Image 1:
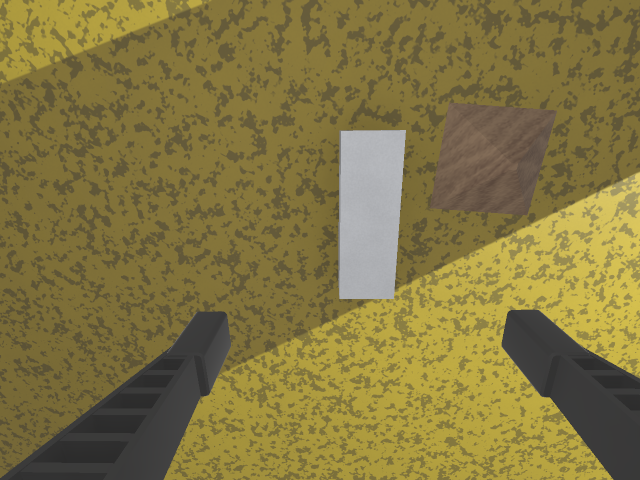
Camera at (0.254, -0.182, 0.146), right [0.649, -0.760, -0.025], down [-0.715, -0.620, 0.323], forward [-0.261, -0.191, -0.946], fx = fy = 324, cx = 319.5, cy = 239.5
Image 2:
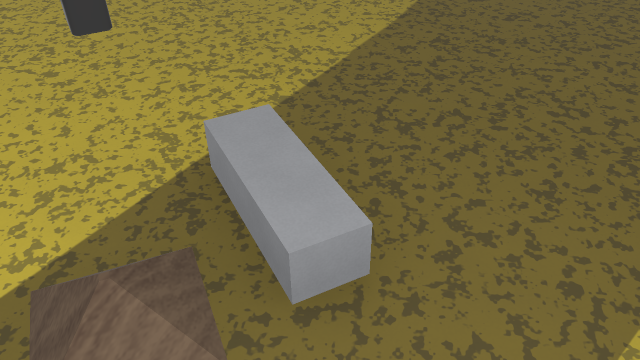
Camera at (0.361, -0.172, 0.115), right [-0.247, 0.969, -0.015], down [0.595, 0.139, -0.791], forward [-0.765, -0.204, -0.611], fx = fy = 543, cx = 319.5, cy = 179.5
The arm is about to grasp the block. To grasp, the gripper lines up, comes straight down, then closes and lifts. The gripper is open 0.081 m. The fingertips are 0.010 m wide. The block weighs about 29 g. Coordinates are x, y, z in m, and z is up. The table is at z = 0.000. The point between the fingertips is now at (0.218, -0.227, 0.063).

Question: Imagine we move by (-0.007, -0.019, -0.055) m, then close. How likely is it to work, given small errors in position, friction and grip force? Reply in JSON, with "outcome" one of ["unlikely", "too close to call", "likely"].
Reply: {"outcome": "too close to call"}

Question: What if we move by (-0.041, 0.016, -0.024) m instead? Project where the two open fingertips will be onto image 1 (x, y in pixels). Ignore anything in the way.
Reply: (155, 338) and (361, 337)
